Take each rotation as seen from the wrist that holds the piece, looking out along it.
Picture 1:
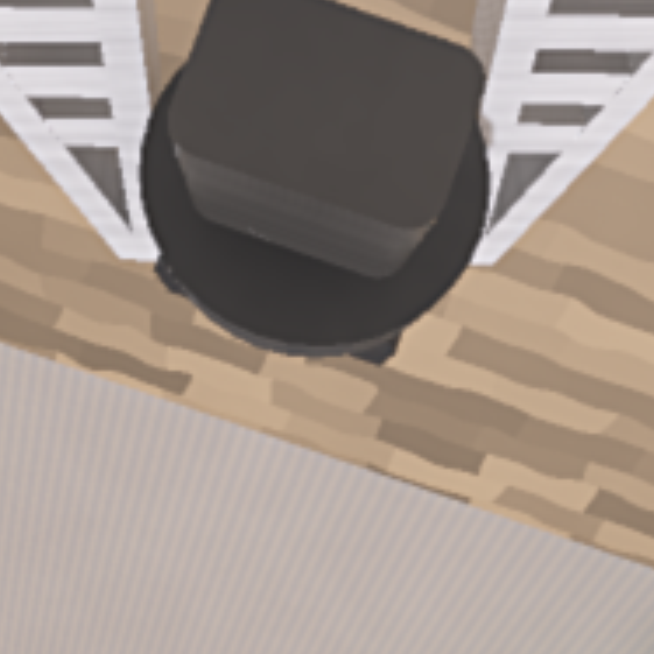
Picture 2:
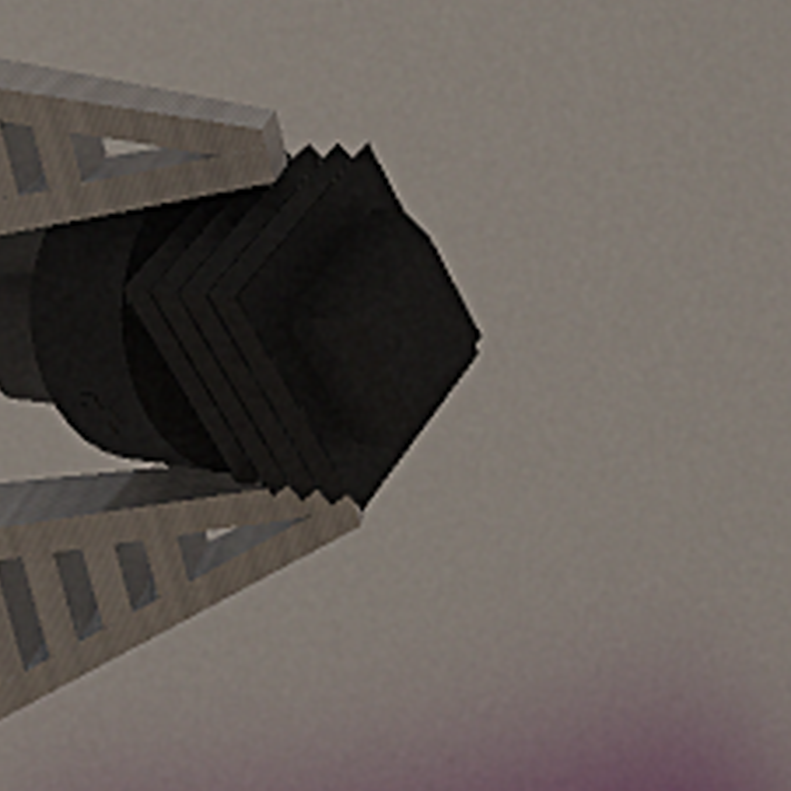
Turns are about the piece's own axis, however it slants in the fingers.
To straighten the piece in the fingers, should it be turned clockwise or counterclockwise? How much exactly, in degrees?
Counterclockwise, 18.8 degrees
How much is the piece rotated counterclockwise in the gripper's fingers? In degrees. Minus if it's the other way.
-18.8
